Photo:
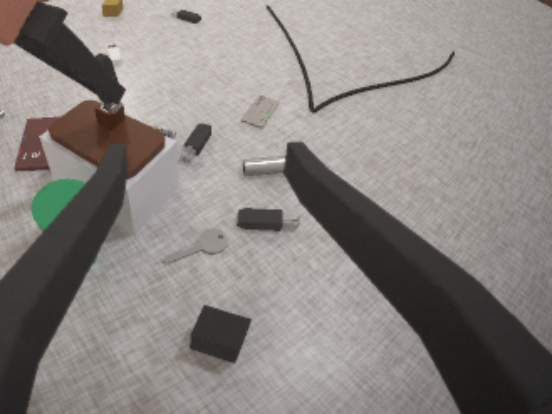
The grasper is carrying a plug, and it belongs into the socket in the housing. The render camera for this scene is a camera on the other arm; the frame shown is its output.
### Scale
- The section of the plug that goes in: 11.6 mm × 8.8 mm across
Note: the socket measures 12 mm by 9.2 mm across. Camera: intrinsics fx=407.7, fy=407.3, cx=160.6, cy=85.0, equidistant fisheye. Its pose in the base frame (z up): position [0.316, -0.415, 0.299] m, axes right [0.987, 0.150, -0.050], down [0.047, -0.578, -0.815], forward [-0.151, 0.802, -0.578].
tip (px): [115, 109]
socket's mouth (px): [108, 105]
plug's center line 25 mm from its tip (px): [107, 87]
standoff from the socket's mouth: 3 mm
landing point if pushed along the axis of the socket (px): [115, 111]
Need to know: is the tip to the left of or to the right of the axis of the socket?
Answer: right
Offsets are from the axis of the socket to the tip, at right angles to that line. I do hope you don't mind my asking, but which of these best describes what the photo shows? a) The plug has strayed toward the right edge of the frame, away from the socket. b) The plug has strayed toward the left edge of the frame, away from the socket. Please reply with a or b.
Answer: a
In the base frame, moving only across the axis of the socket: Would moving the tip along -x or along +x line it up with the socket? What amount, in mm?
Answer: 8 mm -x
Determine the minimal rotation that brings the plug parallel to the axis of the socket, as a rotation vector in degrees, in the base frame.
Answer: [-8, 6, 0]
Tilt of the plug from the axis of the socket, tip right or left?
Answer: right
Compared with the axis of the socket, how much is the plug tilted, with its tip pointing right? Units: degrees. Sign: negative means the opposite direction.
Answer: 8
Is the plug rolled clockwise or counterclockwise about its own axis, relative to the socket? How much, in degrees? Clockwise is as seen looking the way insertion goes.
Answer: Can't tell exactly from this view: somewhere between 26 deg clockwise and 22 deg counterclockwise. A closer look or another angle would help.
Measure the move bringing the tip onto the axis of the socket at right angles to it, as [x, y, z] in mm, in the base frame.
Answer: [-8.0, 7.4, 0.0]
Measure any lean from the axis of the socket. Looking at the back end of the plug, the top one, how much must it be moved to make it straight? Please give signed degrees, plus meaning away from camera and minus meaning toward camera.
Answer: +6°
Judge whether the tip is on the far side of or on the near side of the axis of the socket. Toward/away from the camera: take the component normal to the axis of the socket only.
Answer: near side
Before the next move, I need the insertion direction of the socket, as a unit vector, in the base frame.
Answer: [0.00, 0.00, -1.00]
